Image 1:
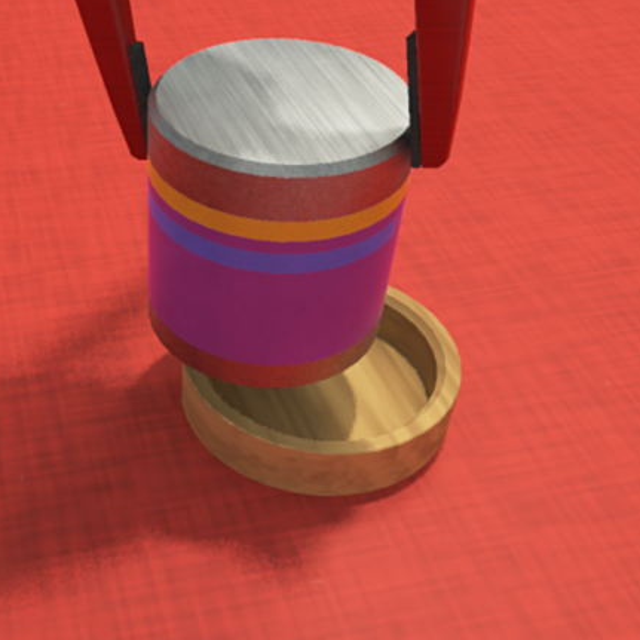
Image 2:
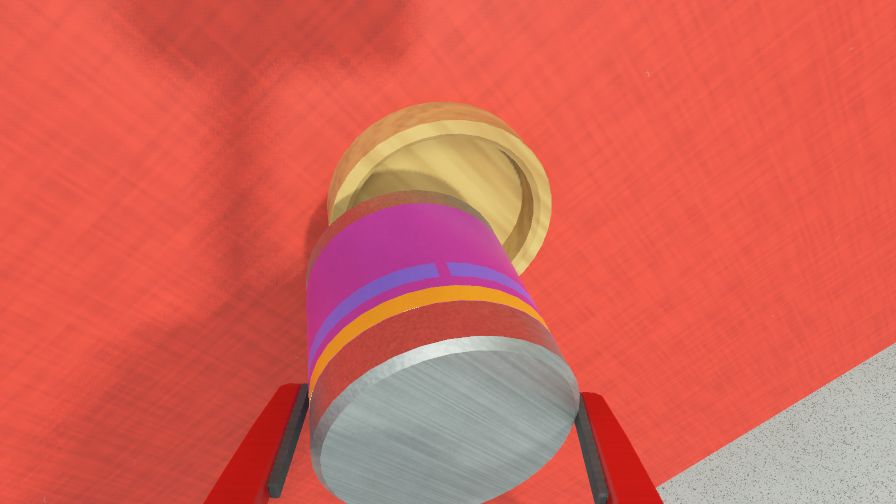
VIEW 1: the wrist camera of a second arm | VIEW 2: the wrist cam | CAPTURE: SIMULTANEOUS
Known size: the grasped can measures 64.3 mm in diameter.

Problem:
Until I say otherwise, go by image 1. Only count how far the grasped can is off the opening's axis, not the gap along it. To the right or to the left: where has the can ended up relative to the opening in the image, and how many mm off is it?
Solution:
To the left, 17.6 mm
